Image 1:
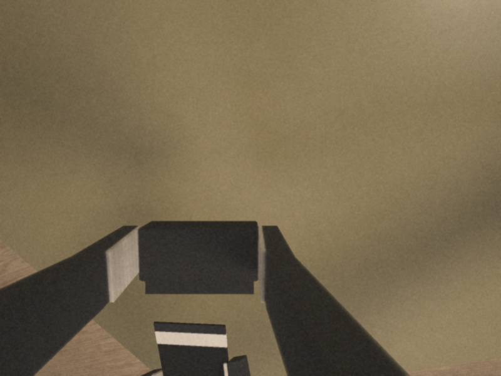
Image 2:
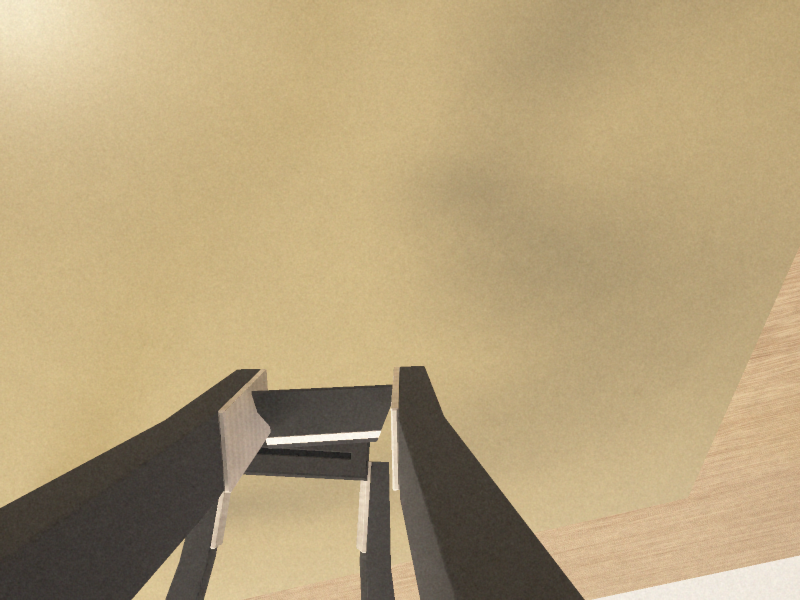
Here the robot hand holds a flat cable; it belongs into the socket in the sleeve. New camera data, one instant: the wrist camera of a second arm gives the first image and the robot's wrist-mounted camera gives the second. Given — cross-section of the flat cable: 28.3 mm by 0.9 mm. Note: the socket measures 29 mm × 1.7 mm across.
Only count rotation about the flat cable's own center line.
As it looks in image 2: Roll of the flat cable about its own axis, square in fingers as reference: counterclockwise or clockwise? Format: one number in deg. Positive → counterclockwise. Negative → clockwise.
6
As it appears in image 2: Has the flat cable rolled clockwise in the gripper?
No
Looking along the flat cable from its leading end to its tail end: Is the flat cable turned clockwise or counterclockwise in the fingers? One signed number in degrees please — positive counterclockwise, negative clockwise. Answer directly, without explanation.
-6
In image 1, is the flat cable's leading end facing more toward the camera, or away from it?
Toward
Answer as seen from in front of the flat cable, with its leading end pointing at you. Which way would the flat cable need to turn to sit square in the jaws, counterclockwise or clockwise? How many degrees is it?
6° counterclockwise
